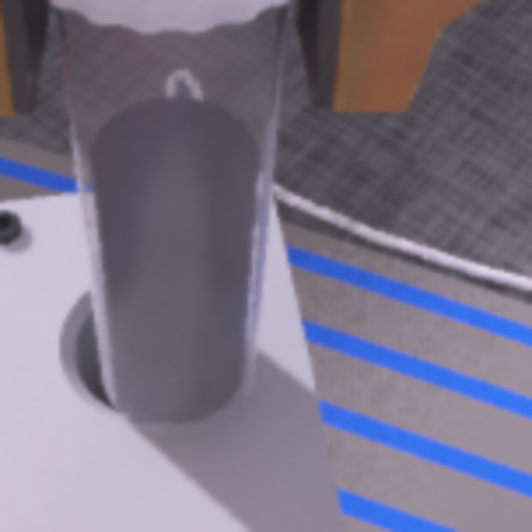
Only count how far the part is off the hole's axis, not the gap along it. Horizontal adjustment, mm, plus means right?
-4 mm
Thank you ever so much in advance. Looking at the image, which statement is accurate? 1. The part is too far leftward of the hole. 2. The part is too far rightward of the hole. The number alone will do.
2
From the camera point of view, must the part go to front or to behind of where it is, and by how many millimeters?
To behind, 5 mm
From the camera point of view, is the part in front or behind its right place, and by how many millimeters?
In front, 5 mm
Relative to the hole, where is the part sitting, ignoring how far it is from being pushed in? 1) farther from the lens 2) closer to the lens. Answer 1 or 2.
2
